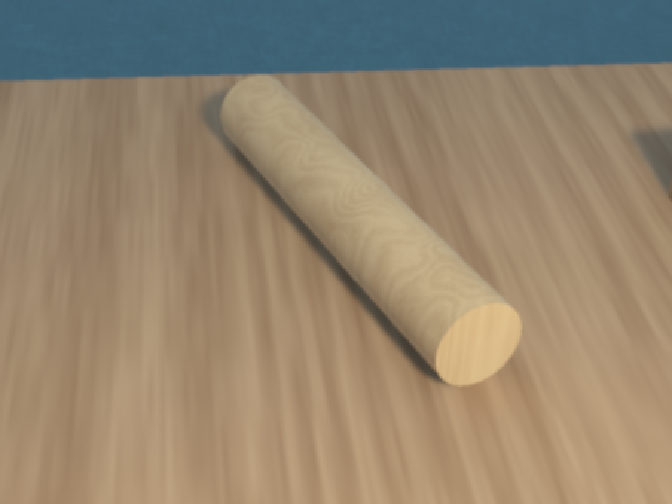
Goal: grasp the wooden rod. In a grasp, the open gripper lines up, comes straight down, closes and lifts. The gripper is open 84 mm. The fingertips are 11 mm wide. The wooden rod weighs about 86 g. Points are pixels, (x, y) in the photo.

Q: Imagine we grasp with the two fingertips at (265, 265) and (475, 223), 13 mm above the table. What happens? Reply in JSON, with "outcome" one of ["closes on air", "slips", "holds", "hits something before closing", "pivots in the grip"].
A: {"outcome": "holds"}
